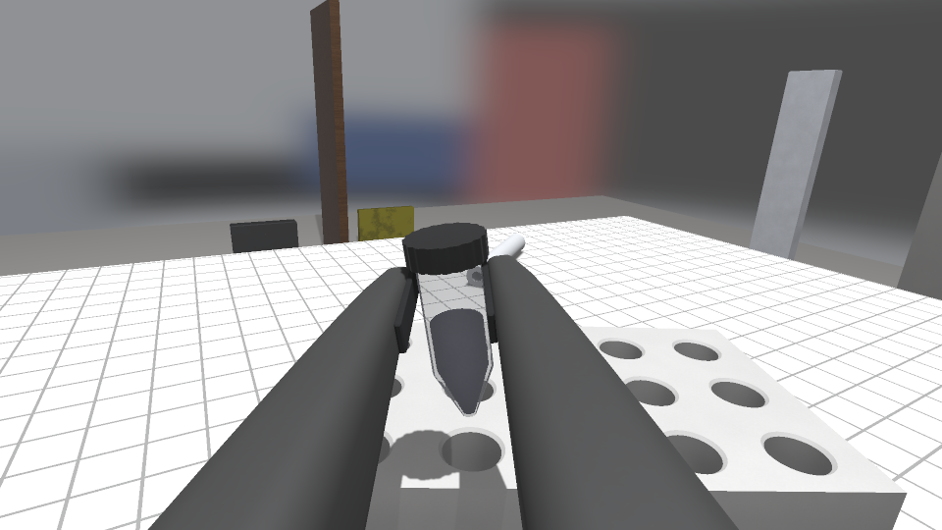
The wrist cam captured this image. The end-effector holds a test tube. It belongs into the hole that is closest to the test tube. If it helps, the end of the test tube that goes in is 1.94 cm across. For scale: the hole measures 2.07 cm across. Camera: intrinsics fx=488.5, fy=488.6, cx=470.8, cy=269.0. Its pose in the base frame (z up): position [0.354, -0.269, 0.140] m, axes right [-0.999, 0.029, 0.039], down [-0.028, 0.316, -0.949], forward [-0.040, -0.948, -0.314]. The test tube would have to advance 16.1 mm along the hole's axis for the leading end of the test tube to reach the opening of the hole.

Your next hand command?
Tilt the test tube's upper end 9° to the right and 3° away from the viewer, pivoting on its leading end. Shift the test tube 1 mm to the right and 3 mm away from the viewer. Then slide it straight in.
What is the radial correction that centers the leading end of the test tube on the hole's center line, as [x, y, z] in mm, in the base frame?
[-1.5, -2.6, 0.0]
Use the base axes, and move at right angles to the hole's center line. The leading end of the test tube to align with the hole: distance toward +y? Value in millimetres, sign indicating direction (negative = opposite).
-3
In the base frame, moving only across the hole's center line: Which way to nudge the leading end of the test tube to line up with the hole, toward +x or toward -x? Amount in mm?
-x, 2 mm
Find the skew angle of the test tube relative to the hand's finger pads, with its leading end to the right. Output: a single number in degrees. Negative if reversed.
0
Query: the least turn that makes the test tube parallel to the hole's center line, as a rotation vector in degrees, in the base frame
[3, -9, 0]
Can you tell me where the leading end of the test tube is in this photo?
(469, 412)
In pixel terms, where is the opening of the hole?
(471, 447)
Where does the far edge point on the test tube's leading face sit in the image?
(469, 407)
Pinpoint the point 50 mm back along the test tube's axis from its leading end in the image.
(449, 271)
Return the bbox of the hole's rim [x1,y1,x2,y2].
[442, 429, 501, 468]
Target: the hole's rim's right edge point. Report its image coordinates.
(501, 449)
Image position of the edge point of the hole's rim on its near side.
(471, 468)
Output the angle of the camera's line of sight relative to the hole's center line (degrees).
52°
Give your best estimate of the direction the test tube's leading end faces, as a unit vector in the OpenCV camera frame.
[0.12, 0.93, 0.36]
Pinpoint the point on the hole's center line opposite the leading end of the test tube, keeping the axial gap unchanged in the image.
(473, 407)
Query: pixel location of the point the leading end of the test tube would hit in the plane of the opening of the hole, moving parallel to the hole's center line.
(467, 452)
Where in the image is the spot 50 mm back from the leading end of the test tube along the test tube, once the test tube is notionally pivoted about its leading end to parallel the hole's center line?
(475, 268)
